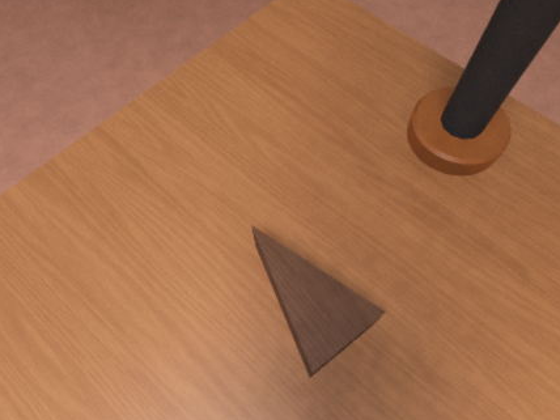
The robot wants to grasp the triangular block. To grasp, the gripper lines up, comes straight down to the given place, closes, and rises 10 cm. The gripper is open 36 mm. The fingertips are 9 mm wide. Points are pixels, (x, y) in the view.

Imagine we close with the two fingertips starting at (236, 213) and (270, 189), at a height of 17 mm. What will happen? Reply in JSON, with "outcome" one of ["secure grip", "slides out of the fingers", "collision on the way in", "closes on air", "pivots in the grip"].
{"outcome": "closes on air"}
